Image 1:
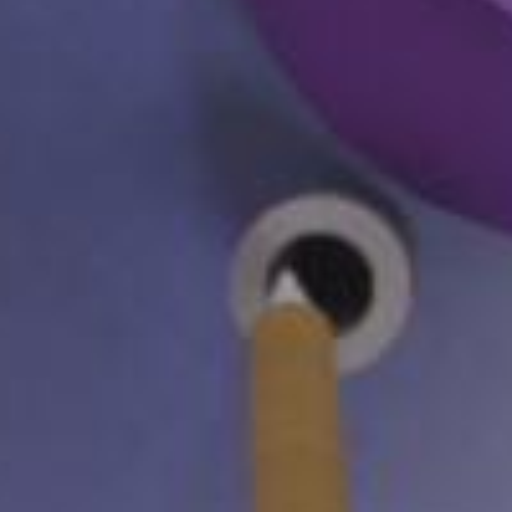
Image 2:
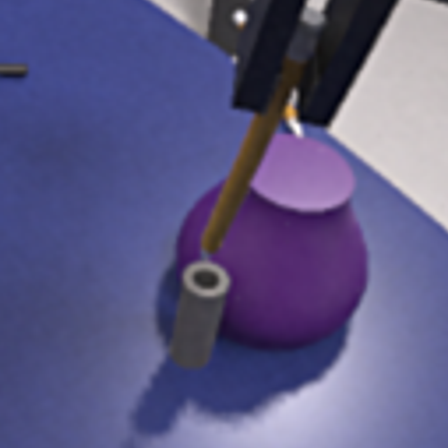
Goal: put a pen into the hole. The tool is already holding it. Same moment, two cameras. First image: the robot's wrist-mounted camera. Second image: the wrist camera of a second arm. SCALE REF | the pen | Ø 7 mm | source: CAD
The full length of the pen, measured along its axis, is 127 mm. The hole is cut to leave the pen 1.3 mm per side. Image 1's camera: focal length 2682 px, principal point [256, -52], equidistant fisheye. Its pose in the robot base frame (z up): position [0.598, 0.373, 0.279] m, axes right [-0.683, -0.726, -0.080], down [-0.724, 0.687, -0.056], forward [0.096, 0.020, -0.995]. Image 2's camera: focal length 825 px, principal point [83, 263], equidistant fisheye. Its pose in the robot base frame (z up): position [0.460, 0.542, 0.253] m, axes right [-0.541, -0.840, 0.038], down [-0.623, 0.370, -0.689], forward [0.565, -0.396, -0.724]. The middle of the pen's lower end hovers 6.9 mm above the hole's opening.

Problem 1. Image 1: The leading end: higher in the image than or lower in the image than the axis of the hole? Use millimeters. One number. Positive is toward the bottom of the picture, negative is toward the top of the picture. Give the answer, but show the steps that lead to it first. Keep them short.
Leading end at [286, 275], hole at [319, 286]
Gap along the axis ≈ 6.9 mm
Pushed straight in, it lands at [291, 270]
Its miss has a component of 15.9 px toward the top of the picture
Scale that way ≈ 11.31 px/mm
Offset = 15.9 / 11.31 = 1.4 mm
Answer: -1.4
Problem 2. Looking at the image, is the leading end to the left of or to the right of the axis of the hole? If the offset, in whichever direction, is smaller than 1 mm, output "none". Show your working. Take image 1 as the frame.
Leading end at [286, 275], hole at [319, 286]
Gap along the axis ≈ 6.9 mm
Pushed straight in, it lands at [291, 270]
Its miss has a component of 27.7 px to the left
Scale that way ≈ 11.34 px/mm
Offset = 27.7 / 11.34 = 2.4 mm
Answer: Left
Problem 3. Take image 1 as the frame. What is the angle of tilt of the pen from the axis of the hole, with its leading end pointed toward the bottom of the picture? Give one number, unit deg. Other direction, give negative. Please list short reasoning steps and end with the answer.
Leading end at [286, 275]
30 mm back along its center line: [294, 426]
If it were straight, that would be at [258, 302]
The difference has a component of 126.0 px toward the bottom of the picture
At about 13.27 px/mm, that's 126.0 / 13.27 = 9.5 mm
Its back end leans asin(9.5 / 30) = 18° that way, so its leading end points toward the top of the picture
Answer: -18
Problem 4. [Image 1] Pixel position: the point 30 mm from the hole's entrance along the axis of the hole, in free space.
[297, 313]
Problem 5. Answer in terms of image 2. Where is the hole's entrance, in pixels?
[206, 279]
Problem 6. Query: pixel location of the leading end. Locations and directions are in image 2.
[202, 261]
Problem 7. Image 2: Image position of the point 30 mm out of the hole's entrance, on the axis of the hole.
[219, 216]
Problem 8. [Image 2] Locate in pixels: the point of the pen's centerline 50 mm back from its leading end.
[235, 190]
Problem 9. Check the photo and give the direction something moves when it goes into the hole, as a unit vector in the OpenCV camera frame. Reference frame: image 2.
[-0.04, 0.69, 0.72]
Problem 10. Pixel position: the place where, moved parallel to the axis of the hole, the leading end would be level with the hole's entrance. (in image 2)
[199, 275]
